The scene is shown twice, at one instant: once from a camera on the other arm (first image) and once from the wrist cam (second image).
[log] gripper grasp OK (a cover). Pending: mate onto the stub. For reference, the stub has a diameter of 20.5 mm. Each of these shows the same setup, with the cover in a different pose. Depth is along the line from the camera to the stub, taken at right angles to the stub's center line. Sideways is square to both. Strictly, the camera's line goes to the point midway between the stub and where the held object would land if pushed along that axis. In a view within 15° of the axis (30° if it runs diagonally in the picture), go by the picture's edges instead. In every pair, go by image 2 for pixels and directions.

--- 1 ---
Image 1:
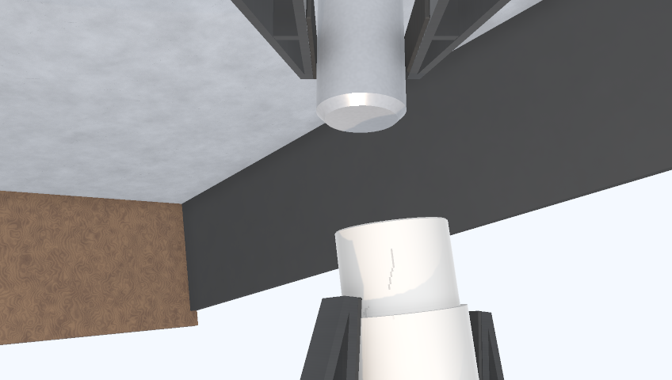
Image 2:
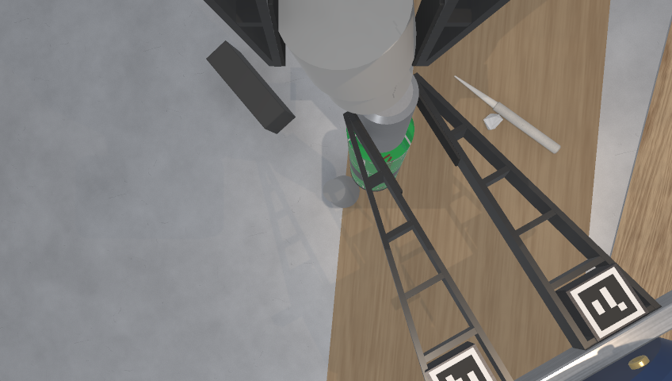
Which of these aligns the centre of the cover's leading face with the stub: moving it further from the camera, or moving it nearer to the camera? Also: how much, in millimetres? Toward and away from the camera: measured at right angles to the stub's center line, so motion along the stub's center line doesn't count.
Further, 2 mm
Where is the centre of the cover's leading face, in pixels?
(366, 69)
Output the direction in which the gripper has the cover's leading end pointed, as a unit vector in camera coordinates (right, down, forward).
[0.18, 0.12, 0.98]

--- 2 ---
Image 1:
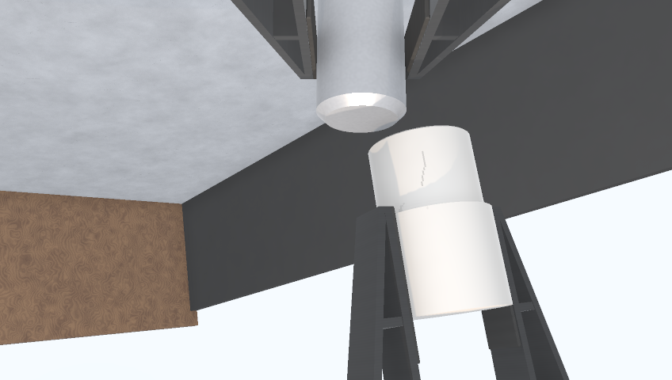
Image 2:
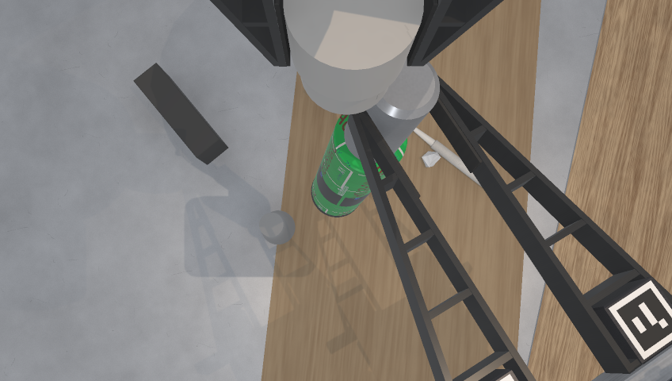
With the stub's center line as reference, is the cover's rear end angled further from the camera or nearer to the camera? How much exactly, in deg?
Nearer, 7°
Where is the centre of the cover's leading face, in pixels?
(346, 70)
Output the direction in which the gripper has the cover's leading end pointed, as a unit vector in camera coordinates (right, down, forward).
[-0.02, 0.12, 0.99]

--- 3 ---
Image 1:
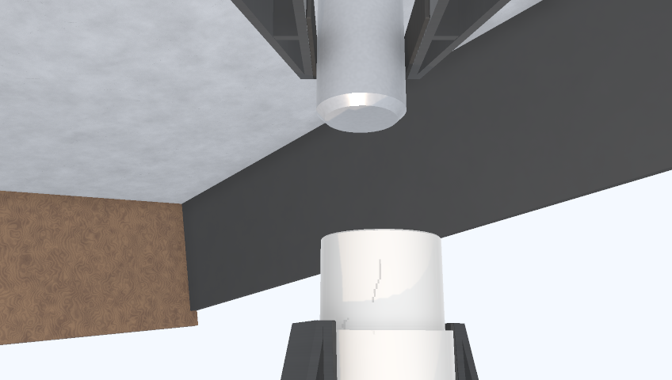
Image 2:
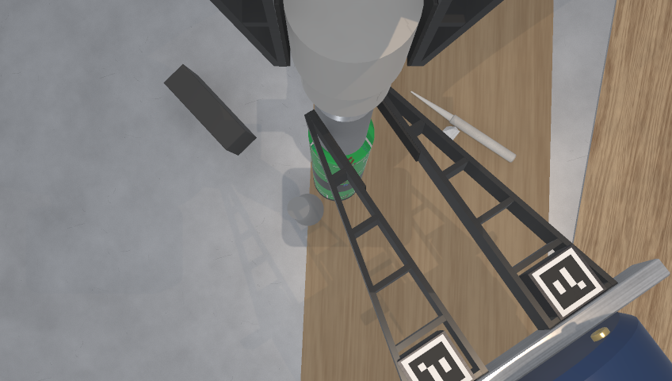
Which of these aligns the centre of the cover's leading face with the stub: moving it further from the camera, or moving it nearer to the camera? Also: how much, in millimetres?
Further, 6 mm
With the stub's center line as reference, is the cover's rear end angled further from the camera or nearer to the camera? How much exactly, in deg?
0°
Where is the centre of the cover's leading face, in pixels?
(346, 72)
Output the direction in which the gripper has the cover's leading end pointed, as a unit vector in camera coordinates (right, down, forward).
[-0.02, 0.16, 0.99]

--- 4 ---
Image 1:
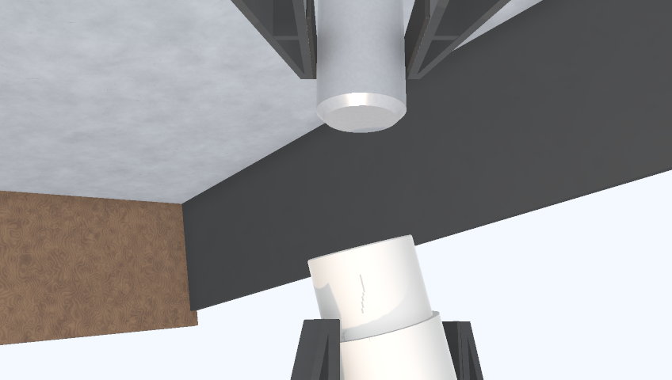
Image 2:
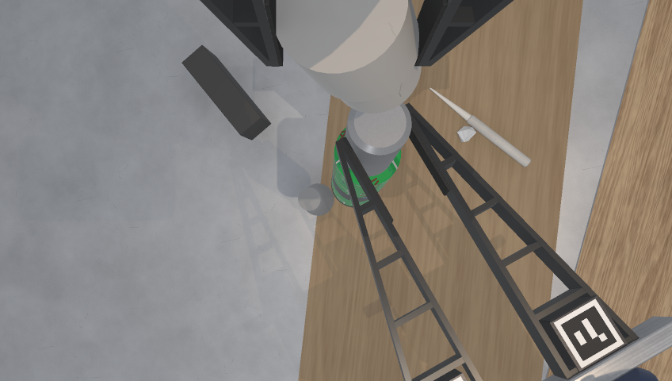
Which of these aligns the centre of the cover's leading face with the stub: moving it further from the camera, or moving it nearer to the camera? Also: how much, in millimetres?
Nearer, 6 mm
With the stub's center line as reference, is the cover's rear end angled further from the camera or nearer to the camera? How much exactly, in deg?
Nearer, 6°
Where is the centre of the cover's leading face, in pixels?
(375, 68)
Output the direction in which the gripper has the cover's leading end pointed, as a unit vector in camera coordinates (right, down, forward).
[0.25, 0.10, 0.96]
